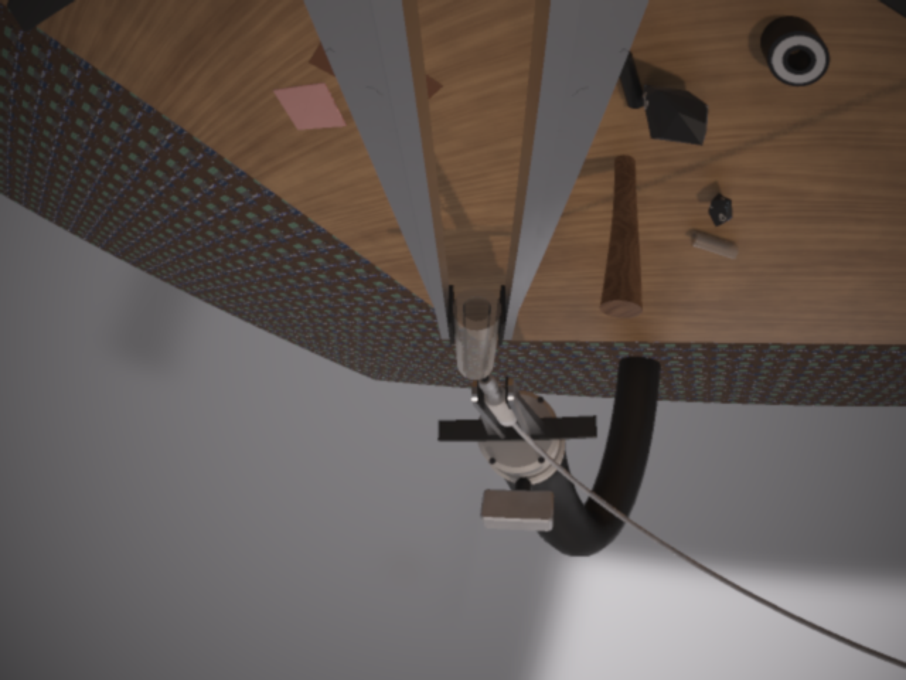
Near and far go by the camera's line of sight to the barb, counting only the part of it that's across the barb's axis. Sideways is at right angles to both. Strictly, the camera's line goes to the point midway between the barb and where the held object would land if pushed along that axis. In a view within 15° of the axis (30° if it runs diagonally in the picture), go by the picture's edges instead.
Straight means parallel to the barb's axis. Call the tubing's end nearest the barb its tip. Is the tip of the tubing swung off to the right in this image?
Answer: No.
